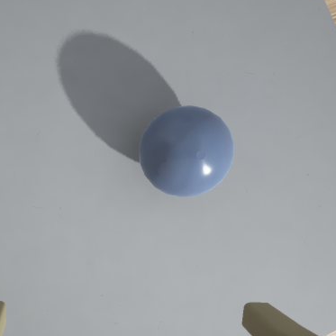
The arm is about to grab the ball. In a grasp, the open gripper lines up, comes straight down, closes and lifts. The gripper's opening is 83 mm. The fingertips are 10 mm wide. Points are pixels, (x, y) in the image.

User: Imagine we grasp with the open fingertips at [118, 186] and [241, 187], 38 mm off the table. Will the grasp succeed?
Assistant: No.
